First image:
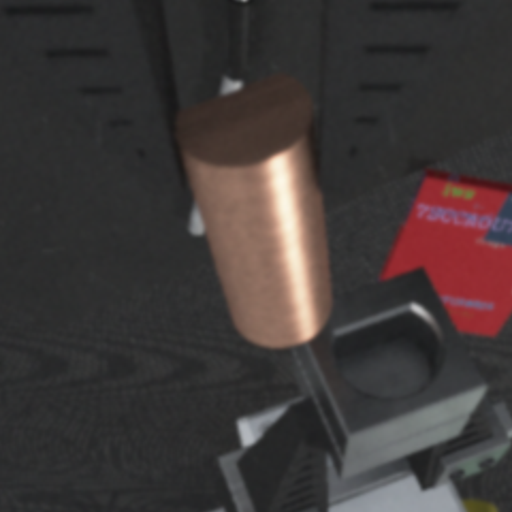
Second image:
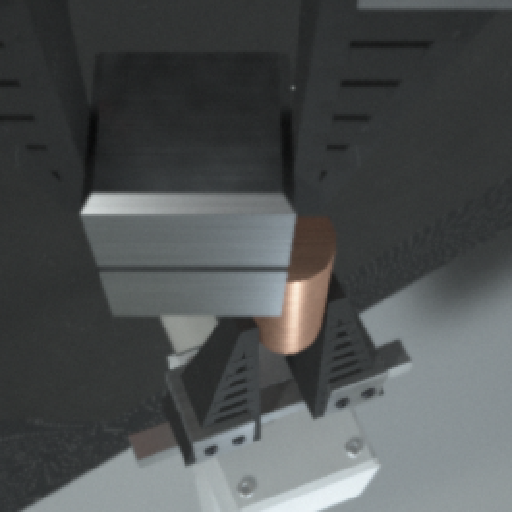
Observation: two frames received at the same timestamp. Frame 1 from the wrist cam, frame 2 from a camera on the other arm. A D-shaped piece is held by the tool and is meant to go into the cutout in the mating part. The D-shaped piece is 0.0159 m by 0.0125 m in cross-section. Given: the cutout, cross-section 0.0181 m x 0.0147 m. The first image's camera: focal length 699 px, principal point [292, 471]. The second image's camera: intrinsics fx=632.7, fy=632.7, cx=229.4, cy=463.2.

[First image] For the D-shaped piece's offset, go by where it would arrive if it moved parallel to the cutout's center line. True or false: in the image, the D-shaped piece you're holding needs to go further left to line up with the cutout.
False

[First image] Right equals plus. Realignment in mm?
18 mm

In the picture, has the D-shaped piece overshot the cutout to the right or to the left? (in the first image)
It has overshot to the left.

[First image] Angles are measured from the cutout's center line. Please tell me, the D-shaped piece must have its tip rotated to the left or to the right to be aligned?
To the left.

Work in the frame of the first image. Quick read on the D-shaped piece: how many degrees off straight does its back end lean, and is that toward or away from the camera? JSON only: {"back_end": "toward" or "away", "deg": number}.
{"back_end": "away", "deg": 5}

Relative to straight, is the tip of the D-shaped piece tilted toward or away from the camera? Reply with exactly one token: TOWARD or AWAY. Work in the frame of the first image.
TOWARD

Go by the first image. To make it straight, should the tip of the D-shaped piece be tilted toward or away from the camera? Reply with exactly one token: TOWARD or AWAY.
AWAY
